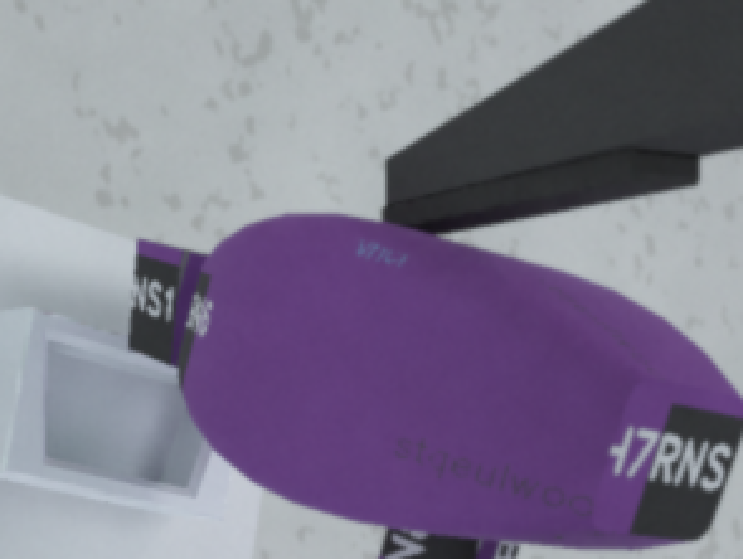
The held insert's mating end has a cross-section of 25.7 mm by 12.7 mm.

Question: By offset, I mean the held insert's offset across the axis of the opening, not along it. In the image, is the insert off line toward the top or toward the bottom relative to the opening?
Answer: Toward the top
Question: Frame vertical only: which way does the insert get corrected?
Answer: Toward the bottom
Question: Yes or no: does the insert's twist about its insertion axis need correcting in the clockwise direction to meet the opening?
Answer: Yes
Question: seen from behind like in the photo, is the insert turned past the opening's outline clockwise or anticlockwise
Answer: anticlockwise
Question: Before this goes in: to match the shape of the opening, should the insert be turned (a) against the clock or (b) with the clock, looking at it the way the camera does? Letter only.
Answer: b
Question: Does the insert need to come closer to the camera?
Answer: Yes.
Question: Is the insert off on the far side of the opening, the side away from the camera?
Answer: Yes
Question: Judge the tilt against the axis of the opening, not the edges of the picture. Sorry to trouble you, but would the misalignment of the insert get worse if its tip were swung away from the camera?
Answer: Yes
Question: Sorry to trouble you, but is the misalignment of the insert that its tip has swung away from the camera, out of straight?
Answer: Yes
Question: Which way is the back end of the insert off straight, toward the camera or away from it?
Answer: Toward the camera, by 4°.
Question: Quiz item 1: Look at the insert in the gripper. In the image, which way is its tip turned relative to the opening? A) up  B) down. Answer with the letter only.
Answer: A
